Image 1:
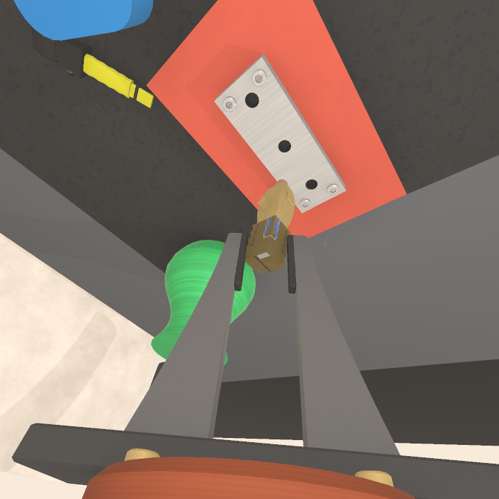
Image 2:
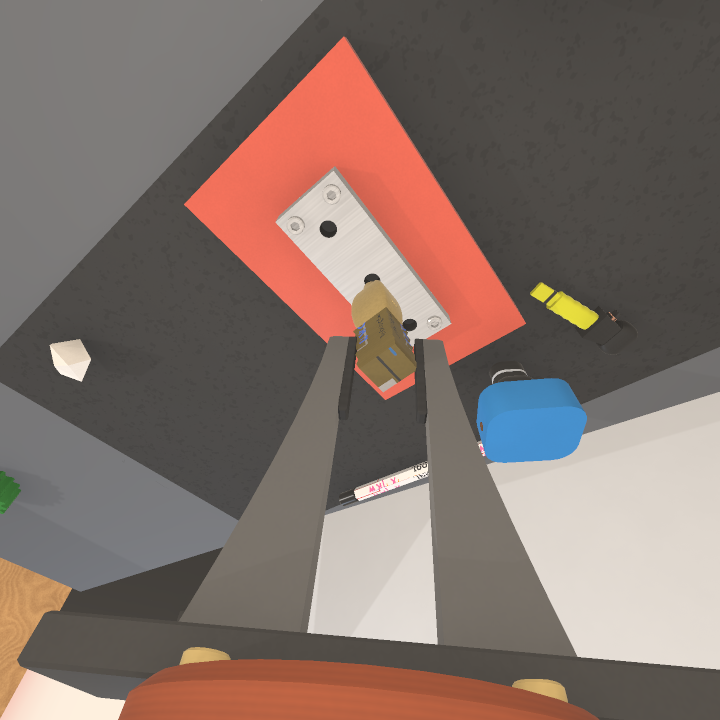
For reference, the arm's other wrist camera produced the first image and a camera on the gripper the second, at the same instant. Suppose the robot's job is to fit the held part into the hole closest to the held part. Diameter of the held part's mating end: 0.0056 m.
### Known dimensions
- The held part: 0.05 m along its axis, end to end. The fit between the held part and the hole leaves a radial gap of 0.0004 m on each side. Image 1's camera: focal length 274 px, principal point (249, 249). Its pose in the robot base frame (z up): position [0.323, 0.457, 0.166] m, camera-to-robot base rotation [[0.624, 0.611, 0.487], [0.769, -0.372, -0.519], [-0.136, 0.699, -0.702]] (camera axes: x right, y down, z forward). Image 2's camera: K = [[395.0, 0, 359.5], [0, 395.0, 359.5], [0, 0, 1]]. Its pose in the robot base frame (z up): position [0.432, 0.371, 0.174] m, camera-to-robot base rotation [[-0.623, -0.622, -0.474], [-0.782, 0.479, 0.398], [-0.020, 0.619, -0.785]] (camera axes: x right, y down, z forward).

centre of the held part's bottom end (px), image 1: (282, 183)
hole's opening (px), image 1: (284, 146)
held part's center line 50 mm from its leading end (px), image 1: (263, 263)
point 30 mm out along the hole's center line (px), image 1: (281, 175)
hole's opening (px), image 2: (372, 281)
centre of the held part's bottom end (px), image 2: (371, 288)
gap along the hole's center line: 22.7 mm
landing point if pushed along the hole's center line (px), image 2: (371, 261)
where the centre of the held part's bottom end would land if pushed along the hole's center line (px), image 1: (284, 161)
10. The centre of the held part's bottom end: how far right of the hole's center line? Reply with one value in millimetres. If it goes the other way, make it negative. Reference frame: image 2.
-0.4
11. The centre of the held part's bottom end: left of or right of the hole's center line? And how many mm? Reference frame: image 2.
left, 0.4 mm
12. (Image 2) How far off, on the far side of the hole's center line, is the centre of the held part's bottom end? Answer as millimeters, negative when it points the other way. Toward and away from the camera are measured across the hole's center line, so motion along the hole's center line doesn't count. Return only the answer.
-8.6
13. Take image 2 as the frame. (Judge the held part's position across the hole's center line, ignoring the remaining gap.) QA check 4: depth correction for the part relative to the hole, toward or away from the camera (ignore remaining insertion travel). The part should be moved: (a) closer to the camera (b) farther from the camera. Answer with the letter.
b
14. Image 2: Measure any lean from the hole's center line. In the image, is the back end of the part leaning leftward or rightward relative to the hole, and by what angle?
Rightward, 4.9°
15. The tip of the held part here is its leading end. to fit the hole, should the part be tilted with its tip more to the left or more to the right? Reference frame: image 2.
right
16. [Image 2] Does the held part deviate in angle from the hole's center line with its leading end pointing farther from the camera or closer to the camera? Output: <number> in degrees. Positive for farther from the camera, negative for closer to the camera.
4.6
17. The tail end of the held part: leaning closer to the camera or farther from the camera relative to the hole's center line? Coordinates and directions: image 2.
closer
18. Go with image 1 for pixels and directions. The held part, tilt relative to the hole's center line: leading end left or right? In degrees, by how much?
right, 4.7°
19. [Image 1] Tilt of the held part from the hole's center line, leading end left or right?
right
